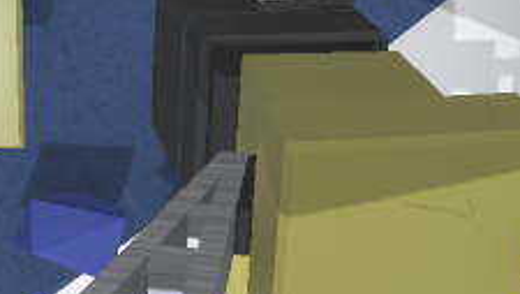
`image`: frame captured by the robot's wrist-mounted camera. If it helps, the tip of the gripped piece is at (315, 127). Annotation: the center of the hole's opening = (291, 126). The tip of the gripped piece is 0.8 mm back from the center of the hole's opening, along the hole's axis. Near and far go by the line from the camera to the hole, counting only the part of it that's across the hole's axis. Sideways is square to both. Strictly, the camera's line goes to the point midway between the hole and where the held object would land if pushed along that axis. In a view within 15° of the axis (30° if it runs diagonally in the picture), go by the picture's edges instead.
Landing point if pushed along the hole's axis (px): (313, 125)
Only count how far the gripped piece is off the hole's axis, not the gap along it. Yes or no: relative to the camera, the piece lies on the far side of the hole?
Yes
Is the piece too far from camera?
Yes
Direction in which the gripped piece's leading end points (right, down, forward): [-0.28, -0.22, 0.93]
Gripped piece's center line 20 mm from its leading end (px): (355, 184)
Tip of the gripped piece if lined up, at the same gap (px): (293, 128)
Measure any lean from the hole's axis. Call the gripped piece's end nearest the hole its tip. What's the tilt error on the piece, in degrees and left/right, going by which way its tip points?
2° right
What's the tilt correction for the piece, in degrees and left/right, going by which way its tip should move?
2° left
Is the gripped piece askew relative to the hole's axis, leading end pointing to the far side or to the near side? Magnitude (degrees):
Far side, 2°
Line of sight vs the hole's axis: 30°
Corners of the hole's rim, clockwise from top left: (217, 52), (374, 46), (359, 191), (208, 203)
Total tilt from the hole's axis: 3°
